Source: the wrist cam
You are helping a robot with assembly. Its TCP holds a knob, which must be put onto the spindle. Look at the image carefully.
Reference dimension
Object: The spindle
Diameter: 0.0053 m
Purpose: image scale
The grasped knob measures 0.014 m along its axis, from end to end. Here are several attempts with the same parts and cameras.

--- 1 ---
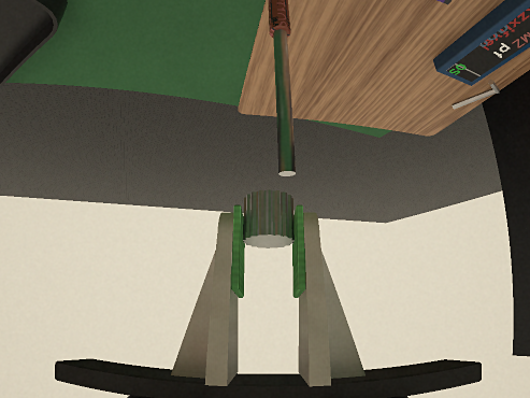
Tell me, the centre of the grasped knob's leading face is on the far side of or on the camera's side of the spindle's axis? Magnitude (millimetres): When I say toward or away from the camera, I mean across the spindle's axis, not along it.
5.9 mm to the far side
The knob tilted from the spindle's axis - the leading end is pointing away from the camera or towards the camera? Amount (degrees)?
9° away
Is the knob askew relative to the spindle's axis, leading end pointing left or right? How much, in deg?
1° right
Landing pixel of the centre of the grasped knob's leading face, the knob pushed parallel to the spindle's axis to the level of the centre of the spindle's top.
(268, 180)

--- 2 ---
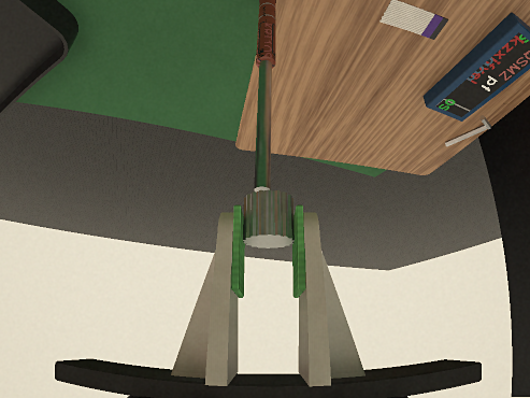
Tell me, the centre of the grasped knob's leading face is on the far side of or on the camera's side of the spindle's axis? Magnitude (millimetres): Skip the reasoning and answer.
0.8 mm to the camera's side
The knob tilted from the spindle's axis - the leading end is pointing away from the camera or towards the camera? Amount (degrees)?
1° away
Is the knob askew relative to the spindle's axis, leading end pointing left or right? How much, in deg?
1° left
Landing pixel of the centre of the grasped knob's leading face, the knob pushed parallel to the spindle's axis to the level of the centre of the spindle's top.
(268, 189)

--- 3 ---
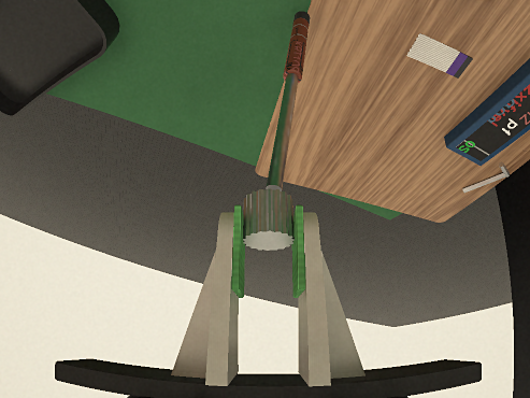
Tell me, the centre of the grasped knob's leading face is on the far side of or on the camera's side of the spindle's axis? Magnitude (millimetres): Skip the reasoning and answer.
0.9 mm to the far side
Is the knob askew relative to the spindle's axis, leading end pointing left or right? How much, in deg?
9° left
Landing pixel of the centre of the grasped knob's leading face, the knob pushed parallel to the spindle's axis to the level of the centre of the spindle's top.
(270, 190)

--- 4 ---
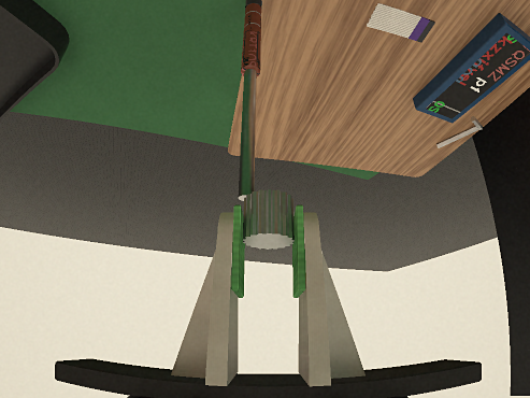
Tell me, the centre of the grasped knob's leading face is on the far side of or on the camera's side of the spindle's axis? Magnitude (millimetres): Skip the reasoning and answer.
3.5 mm to the camera's side
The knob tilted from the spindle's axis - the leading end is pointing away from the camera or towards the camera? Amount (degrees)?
2° away
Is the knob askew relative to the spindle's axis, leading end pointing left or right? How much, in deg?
0°
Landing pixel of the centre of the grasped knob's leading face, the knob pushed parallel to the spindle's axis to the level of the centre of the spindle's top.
(268, 194)

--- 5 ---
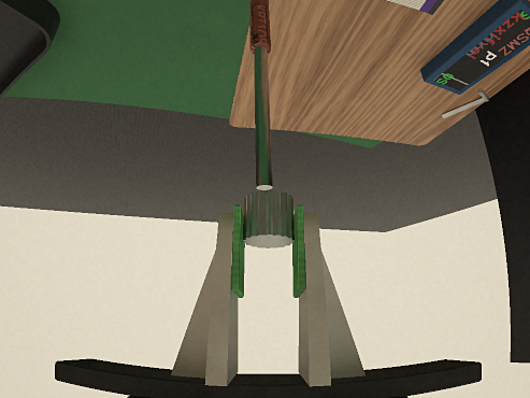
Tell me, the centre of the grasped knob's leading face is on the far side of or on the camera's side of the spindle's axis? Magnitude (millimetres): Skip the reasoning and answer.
1.5 mm to the far side
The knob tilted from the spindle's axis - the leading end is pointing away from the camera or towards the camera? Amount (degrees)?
7° away
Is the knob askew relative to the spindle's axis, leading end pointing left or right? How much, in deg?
2° right
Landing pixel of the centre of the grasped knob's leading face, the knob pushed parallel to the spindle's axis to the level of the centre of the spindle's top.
(268, 189)

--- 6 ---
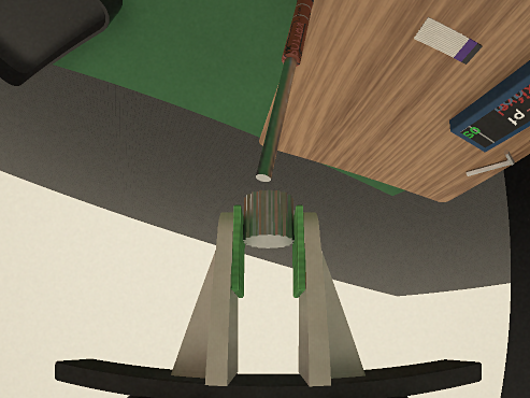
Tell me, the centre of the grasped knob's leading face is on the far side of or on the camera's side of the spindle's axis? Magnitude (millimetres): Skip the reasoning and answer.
1.7 mm to the camera's side
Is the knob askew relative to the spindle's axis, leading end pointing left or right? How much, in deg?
11° left
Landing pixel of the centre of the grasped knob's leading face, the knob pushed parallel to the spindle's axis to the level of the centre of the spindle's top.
(273, 178)

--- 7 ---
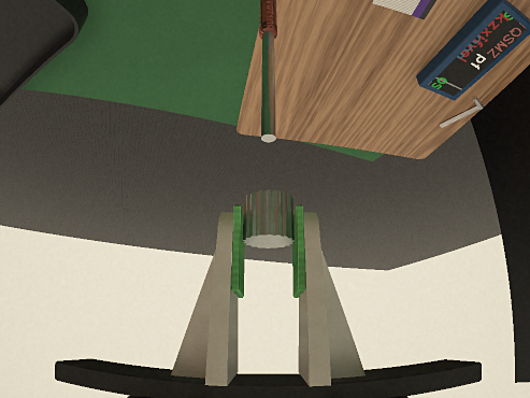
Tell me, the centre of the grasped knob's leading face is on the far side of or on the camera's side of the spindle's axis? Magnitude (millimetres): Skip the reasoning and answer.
0.0 mm
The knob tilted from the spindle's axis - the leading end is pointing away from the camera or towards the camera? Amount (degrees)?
0°
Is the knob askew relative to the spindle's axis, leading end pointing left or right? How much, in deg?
0°
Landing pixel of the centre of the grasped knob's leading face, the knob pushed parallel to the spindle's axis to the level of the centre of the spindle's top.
(268, 138)

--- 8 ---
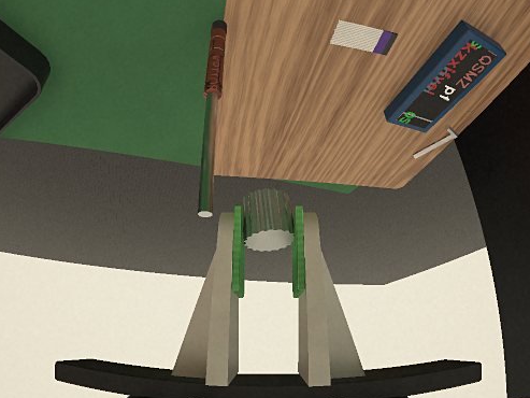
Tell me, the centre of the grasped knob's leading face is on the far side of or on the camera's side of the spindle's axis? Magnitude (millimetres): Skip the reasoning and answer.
12.5 mm to the camera's side
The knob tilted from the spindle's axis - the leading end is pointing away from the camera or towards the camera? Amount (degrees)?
6° away
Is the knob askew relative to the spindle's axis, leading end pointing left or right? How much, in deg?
3° left
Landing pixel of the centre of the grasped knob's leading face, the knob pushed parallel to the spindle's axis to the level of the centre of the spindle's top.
(265, 198)
